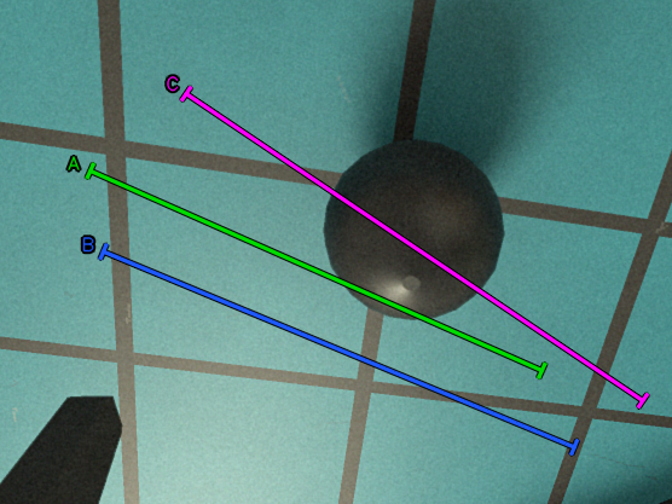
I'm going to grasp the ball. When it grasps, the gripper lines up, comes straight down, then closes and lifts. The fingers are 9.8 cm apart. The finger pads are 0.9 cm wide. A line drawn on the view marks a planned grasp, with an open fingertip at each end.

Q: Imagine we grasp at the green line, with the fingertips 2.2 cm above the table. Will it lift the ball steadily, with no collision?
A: No
